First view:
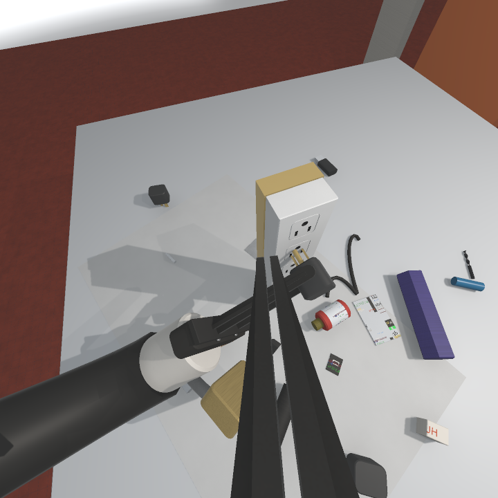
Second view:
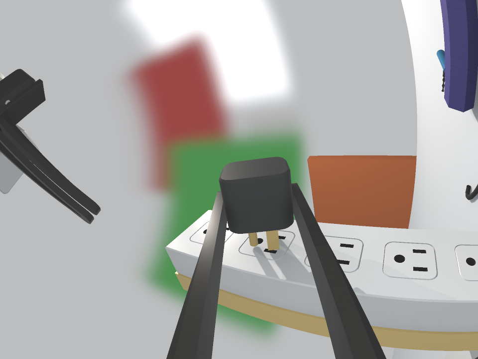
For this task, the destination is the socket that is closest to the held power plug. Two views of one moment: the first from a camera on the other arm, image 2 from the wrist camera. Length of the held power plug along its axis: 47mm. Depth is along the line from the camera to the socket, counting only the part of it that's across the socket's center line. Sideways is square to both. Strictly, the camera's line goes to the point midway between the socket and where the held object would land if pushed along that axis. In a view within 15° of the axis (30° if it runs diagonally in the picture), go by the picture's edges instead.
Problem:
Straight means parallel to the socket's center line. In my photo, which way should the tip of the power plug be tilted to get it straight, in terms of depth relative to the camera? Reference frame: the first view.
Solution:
Away from the camera

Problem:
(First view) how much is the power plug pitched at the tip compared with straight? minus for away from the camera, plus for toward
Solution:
+4°

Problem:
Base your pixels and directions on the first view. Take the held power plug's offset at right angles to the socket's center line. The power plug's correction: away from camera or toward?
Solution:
Away from the camera.

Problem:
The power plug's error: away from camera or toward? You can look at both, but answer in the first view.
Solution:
Toward the camera.

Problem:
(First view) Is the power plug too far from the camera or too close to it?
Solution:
Too close to the camera, by 1 mm.

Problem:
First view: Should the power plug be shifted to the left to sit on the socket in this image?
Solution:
No

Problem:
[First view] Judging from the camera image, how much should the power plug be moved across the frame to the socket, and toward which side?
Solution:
2 mm toward the right

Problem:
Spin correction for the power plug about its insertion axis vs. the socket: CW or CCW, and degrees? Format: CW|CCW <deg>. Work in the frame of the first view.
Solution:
CW 28

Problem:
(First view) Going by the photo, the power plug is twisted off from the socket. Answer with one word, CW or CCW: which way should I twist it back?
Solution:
CW

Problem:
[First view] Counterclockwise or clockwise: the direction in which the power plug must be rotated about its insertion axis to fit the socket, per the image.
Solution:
clockwise
